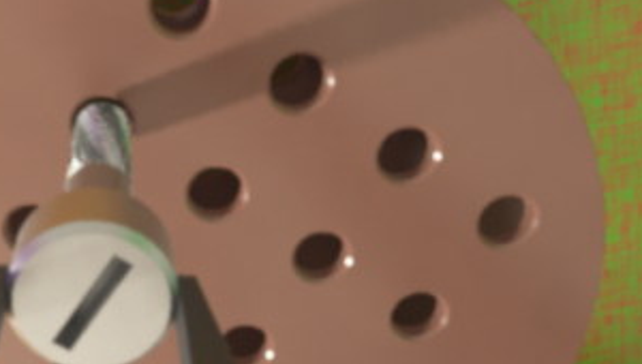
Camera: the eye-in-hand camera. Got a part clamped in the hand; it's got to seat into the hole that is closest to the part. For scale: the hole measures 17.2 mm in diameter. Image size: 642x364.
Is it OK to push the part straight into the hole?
Yes. It's lined up and straight, so push it straight in.
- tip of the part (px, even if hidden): [102, 127]
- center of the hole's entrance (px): [102, 125]
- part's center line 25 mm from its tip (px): [100, 158]
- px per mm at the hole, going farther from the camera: 3.2
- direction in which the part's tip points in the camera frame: [-0.01, -0.40, 0.92]
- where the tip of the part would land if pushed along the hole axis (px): [102, 123]
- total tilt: 0.2°
